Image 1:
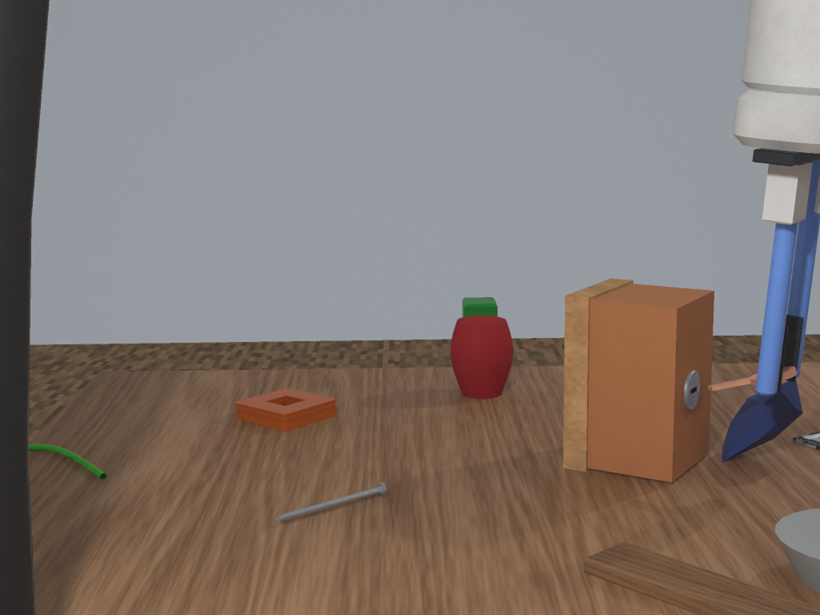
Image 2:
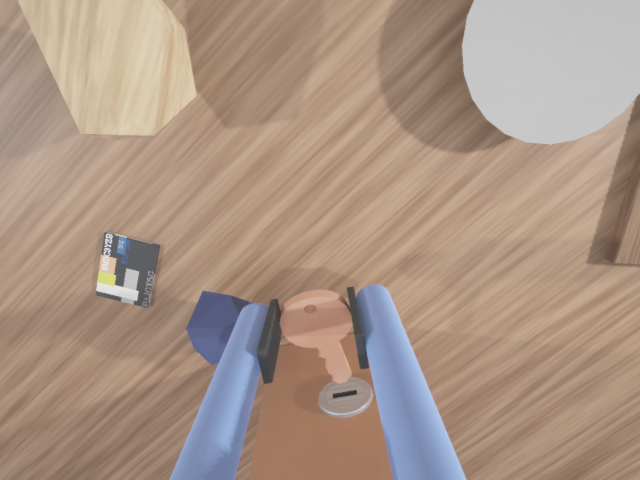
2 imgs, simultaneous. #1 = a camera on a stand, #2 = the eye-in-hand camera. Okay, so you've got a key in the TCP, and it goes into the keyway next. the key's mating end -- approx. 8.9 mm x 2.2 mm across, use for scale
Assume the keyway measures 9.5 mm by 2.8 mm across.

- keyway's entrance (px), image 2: [344, 394]
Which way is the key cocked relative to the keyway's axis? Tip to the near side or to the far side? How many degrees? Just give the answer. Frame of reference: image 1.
1.1° to the near side
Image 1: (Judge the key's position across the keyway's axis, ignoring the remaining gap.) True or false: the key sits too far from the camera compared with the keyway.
False
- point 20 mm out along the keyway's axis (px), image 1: [730, 395]
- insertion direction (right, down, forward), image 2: [0.19, 0.93, 0.33]
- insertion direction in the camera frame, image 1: [-0.85, -0.09, 0.52]
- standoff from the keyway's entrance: 8 mm
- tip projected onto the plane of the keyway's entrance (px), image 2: [345, 398]
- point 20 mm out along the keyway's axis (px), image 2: [335, 350]
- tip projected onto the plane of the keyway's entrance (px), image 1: [693, 386]
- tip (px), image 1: [708, 388]
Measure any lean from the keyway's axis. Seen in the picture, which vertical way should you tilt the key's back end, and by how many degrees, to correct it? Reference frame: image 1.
Down, 17.8°
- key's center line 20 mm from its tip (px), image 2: [327, 347]
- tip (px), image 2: [341, 380]
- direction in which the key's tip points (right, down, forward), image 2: [0.28, 0.77, 0.58]
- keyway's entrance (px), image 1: [693, 390]
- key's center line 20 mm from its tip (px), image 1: [745, 381]
